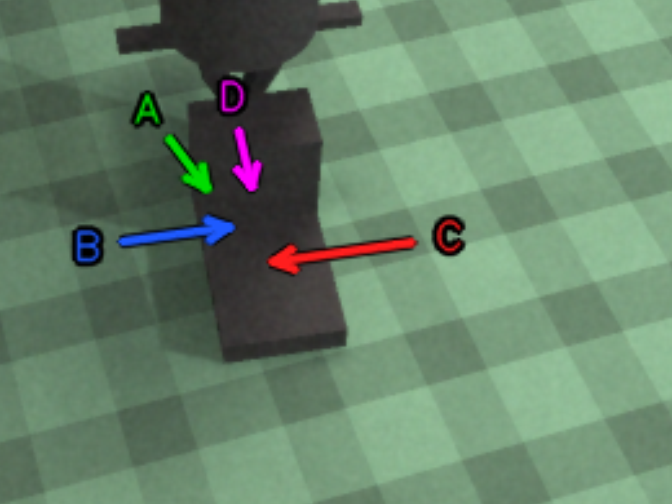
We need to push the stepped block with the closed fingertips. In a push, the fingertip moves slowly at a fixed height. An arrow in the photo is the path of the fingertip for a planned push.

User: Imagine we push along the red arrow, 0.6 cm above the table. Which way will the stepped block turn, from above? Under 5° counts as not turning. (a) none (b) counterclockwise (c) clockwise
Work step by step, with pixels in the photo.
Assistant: The push goes from (411, 242) to (273, 261).
In the photo, it goes mostly left.
The center of mass is at (258, 202). Projected to the push's height, it's at (258, 226).
The push's line passes below the center of mass.
Pushing left, below the center of mass, turns it clockwise.
Answer: c
